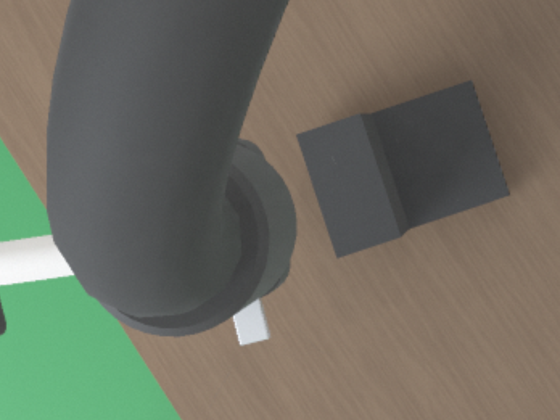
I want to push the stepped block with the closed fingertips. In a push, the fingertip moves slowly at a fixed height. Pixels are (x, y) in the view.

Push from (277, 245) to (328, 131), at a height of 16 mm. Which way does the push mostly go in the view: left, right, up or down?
up

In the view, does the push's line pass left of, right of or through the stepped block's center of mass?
Left of it

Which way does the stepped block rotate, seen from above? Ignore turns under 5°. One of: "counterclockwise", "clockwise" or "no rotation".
clockwise
